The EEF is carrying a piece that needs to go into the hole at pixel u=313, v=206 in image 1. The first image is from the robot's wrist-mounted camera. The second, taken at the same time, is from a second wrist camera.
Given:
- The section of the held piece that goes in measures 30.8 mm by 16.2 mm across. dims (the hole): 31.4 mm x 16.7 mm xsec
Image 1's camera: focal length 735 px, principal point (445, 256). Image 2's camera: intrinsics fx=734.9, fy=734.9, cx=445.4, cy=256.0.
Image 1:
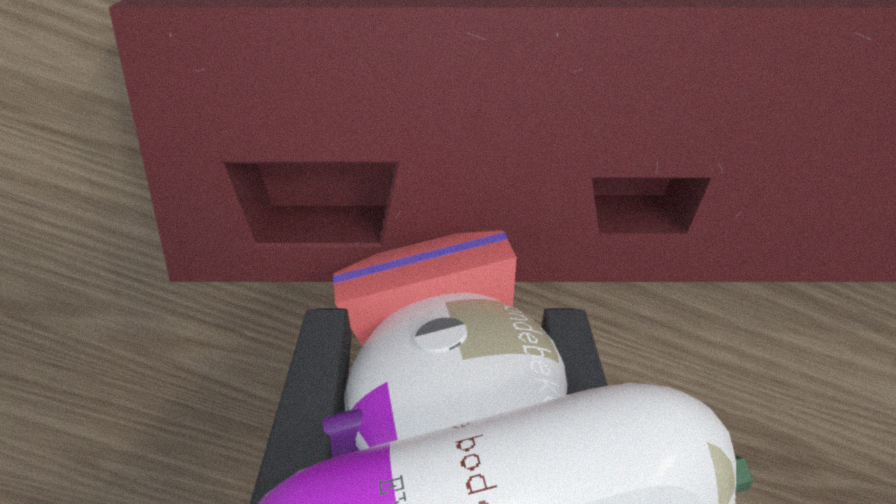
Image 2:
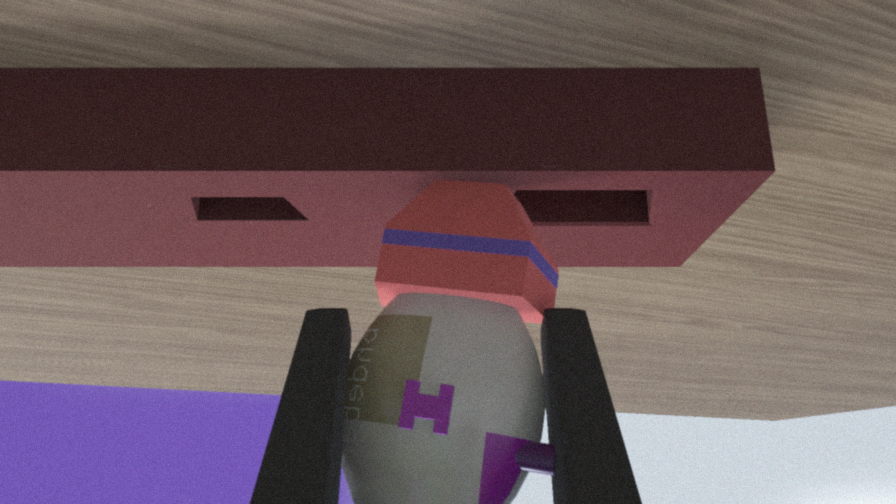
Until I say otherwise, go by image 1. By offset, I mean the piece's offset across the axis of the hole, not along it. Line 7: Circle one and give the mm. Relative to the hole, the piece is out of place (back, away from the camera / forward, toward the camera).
Back, away from the camera, 6.7 mm
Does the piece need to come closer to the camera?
Yes.
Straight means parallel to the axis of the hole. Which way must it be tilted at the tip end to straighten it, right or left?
right
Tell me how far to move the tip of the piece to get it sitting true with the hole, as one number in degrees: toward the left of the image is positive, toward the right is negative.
-9°
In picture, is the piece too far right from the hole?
Yes
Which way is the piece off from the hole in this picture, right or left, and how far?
Right, 22.0 mm
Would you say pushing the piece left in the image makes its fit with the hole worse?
No
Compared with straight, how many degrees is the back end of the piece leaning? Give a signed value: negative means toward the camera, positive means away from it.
-3°
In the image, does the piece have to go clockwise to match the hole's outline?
Yes.
